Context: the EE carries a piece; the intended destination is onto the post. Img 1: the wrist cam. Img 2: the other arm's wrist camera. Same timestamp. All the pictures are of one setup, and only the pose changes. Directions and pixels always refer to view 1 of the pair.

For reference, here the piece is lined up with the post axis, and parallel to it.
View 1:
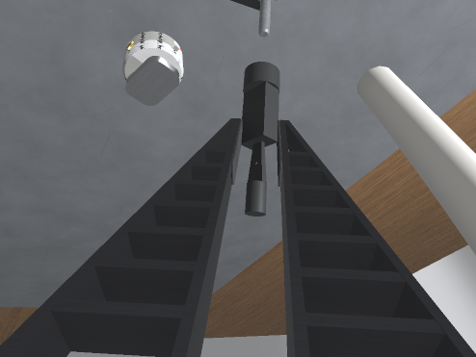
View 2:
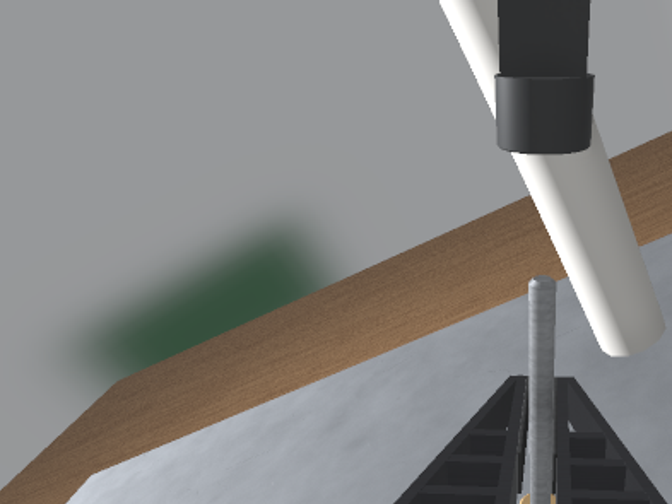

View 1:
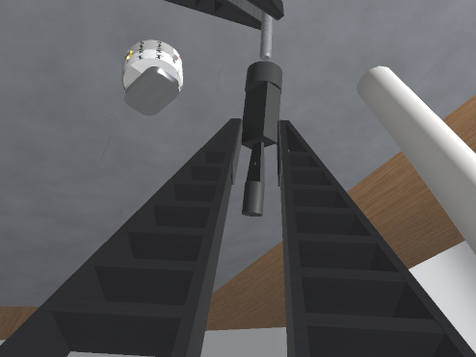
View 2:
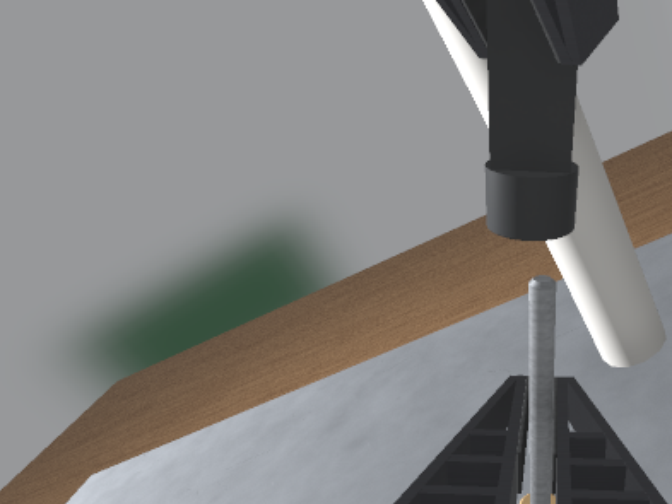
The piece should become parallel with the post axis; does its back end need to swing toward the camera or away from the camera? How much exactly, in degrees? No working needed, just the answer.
0°

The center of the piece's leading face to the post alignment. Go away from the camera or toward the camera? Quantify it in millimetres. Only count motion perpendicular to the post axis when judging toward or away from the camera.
Away, 3 mm

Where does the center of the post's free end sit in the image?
(265, 57)

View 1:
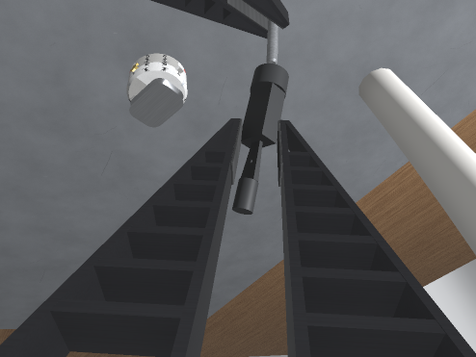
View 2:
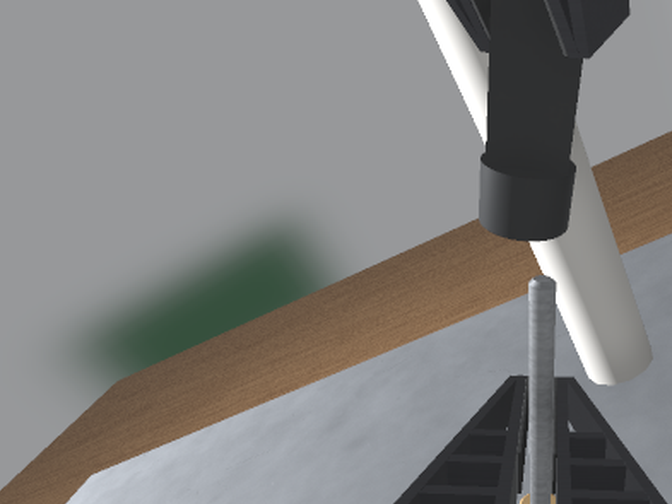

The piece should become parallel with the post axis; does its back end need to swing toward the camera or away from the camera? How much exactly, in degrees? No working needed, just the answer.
0°

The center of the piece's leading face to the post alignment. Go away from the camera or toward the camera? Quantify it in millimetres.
Away, 5 mm

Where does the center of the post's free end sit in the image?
(271, 63)
